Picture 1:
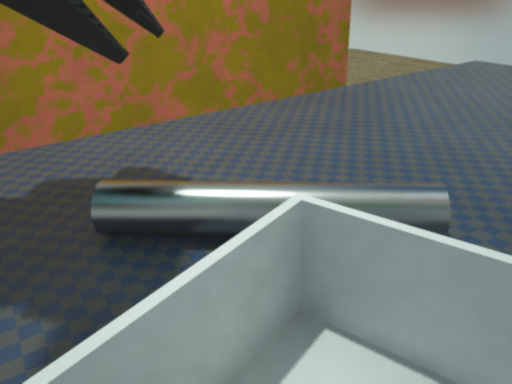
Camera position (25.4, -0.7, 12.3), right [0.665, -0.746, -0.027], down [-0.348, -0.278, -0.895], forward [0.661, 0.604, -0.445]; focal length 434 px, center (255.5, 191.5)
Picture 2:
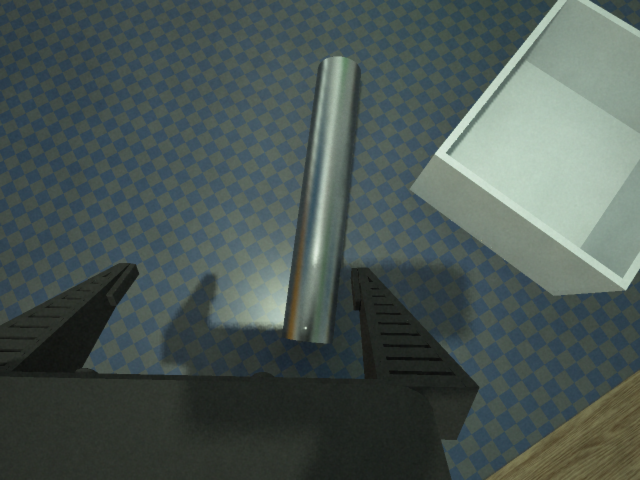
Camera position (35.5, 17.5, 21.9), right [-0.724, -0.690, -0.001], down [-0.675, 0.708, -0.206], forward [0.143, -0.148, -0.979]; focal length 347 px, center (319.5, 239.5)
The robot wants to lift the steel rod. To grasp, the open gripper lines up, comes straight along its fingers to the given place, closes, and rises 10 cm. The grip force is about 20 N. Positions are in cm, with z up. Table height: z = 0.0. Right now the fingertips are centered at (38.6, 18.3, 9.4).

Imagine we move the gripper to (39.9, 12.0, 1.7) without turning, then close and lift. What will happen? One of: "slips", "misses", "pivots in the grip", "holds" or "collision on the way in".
holds

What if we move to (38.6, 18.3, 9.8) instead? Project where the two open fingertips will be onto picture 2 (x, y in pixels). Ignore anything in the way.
(132, 267) and (351, 271)

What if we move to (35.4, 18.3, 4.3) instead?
(232, 325) and (389, 328)

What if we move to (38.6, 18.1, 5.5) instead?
(184, 275) and (347, 278)

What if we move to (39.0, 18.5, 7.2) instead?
(156, 270) and (336, 273)
